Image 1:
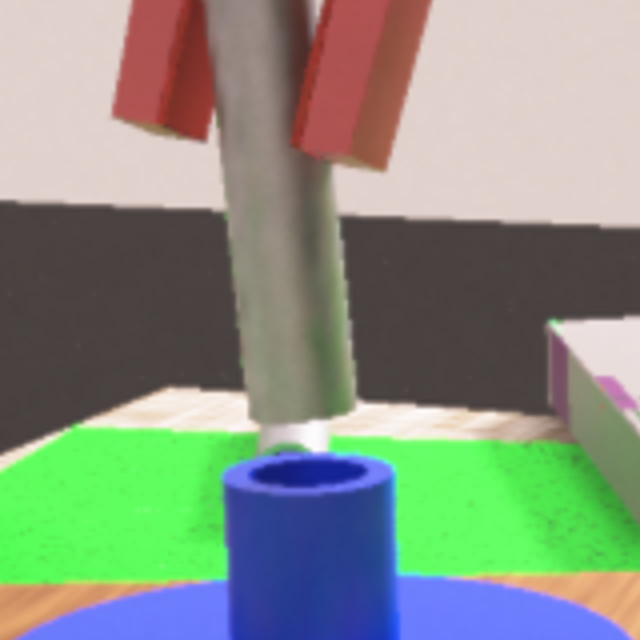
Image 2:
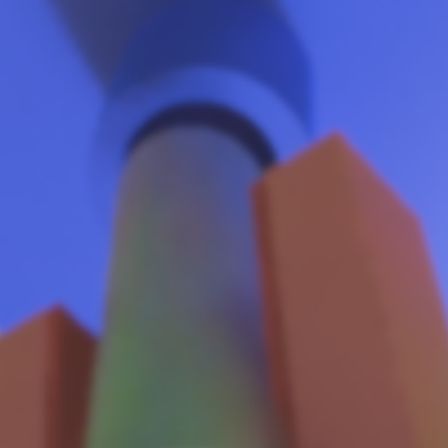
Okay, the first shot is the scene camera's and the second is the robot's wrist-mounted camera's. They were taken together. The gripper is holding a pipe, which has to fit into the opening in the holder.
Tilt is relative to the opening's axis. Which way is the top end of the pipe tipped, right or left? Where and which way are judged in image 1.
It's tipped left.
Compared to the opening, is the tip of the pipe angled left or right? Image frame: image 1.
Right.
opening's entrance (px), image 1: (308, 472)
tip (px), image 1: (303, 413)
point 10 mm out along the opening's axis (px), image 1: (305, 405)
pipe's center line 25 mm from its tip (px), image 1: (285, 242)
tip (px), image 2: (190, 199)
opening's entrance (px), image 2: (200, 177)
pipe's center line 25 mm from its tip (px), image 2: (190, 276)
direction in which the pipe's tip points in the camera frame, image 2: [0.04, -0.13, 0.99]
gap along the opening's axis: 9.0 mm
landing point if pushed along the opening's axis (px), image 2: (195, 171)
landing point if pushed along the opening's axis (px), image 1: (305, 474)
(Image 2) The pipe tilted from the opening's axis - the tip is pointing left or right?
left
